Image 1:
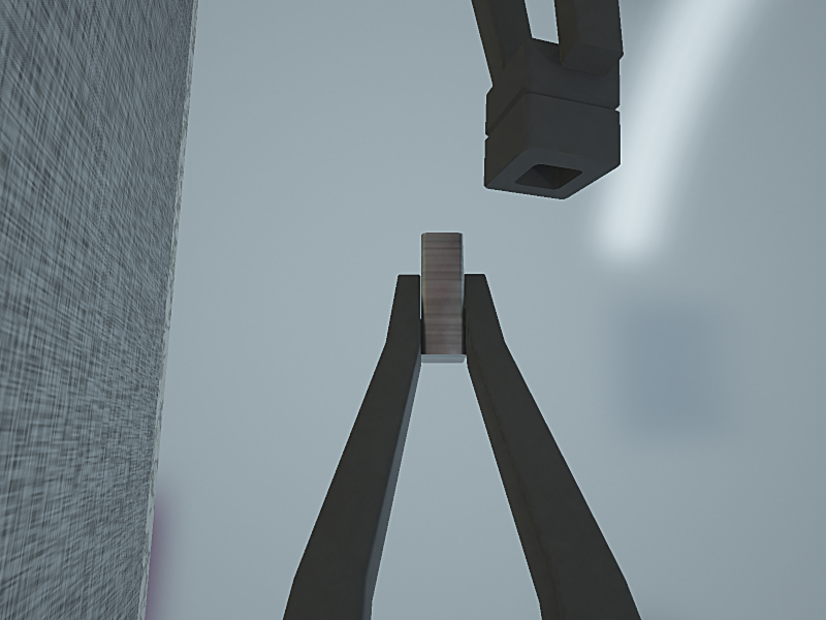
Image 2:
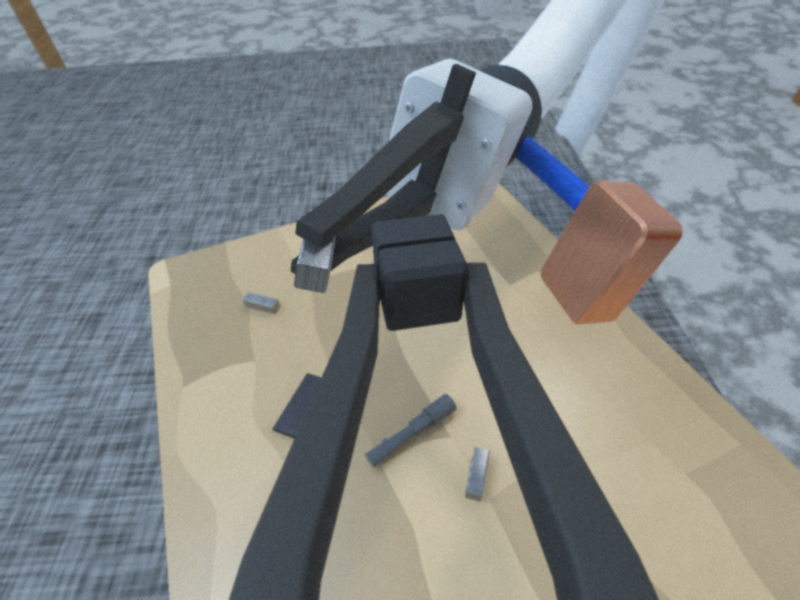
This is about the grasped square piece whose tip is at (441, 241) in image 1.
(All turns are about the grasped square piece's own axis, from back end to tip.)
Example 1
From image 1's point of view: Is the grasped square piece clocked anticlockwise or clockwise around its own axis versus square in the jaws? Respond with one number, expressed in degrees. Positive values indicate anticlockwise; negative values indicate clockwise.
0.0
